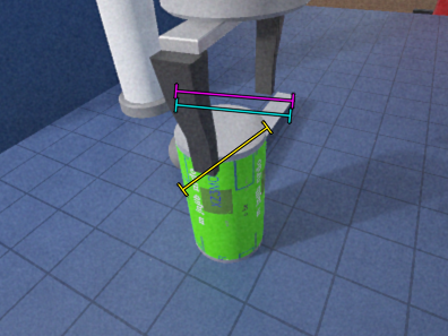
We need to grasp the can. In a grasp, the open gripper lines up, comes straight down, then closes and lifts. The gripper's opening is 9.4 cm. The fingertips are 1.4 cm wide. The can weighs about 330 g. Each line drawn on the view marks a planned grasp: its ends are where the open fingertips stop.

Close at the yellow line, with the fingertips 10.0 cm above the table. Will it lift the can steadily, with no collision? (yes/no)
yes
